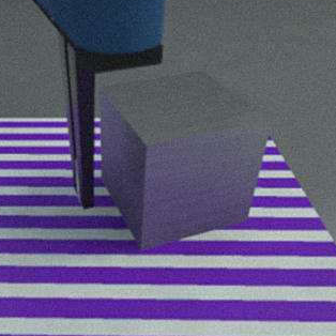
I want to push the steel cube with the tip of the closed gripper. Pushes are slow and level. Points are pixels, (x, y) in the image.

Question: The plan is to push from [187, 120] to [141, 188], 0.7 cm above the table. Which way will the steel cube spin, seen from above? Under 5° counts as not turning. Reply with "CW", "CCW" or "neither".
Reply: CCW
